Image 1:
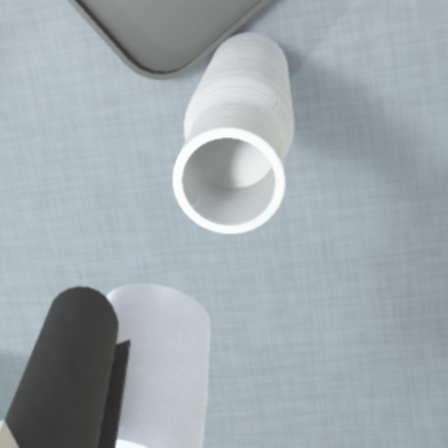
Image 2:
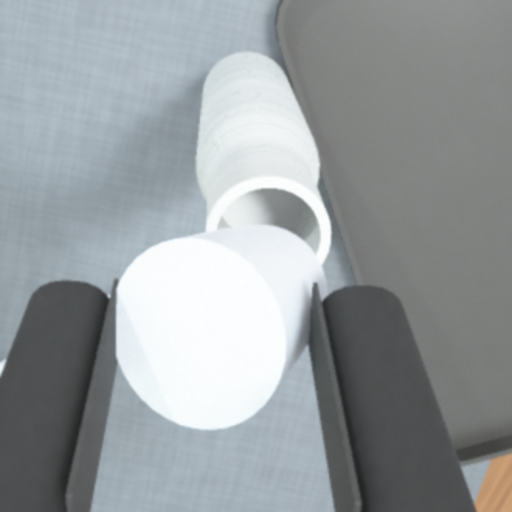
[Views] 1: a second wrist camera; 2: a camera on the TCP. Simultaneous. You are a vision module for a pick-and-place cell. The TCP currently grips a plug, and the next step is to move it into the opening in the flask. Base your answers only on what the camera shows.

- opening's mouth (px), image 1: [228, 182]
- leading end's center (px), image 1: [156, 315]
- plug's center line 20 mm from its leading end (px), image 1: [130, 429]
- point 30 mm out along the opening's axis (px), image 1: [218, 237]
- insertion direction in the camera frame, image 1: [0.13, -0.27, 0.95]
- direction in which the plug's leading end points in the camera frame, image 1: [0.17, -0.67, 0.73]
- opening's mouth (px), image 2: [268, 237]
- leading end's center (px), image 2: [265, 287]
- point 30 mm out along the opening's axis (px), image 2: [278, 304]
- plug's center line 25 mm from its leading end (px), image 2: [197, 331]
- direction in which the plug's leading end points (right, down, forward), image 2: [0.41, -0.04, 0.91]
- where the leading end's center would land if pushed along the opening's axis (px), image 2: [252, 185]
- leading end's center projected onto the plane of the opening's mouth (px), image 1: [189, 210]
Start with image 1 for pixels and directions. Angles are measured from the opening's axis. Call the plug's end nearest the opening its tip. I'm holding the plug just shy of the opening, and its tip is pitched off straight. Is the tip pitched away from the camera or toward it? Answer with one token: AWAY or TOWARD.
TOWARD
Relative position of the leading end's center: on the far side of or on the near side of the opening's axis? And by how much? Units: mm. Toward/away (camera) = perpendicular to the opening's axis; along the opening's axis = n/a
far side, 10 mm
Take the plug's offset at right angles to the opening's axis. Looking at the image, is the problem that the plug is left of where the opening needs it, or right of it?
It's left of it.
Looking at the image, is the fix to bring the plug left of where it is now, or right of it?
The fix is to bring it right.
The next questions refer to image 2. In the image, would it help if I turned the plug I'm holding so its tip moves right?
No
